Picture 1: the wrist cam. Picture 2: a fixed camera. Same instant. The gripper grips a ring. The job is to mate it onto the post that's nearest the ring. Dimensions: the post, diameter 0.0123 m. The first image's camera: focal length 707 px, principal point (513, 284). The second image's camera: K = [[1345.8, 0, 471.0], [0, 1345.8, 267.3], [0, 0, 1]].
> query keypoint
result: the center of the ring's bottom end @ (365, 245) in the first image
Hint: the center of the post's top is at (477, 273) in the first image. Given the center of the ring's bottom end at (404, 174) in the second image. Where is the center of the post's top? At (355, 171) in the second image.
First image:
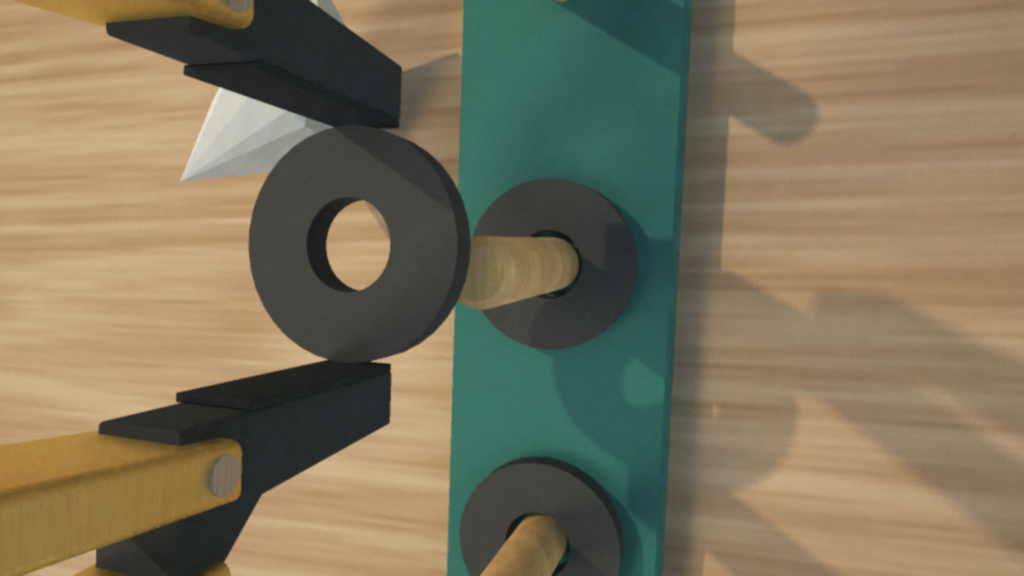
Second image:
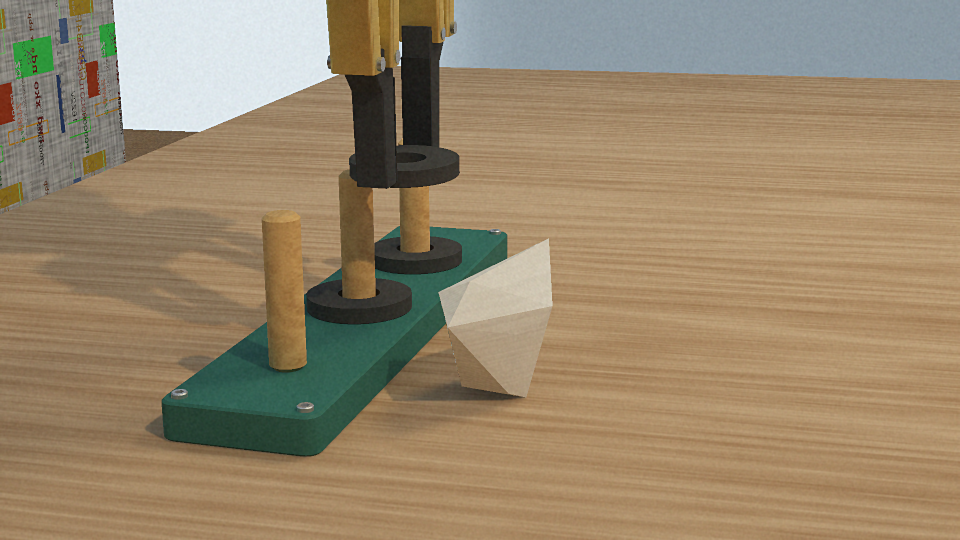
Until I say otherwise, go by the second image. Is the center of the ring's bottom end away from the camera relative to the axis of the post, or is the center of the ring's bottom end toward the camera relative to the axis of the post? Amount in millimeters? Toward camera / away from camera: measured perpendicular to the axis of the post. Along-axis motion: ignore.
10.6 mm toward
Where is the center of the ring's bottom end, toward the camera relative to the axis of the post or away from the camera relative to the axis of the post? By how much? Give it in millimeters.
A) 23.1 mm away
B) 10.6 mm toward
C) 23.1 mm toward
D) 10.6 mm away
B
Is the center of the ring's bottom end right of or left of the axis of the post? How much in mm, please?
17.8 mm right
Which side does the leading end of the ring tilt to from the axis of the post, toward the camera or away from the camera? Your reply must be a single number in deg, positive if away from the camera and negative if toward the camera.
+2
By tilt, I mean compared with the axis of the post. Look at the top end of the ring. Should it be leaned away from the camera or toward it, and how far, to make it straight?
Away from the camera, 2 degrees
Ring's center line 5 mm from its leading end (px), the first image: (350, 244)
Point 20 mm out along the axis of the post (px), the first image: (426, 279)
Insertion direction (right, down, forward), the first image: [0.30, -0.06, 0.95]
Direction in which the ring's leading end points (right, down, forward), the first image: [0.31, -0.02, 0.95]
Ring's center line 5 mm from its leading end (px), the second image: (404, 160)
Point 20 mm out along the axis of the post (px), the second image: (353, 116)
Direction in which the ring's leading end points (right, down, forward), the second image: [0.01, 0.95, 0.31]
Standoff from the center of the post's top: 0.9 mm
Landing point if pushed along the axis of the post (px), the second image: (404, 176)
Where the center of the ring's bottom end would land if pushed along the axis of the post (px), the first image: (368, 245)
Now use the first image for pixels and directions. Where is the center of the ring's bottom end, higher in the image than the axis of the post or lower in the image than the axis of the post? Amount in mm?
5.8 mm higher
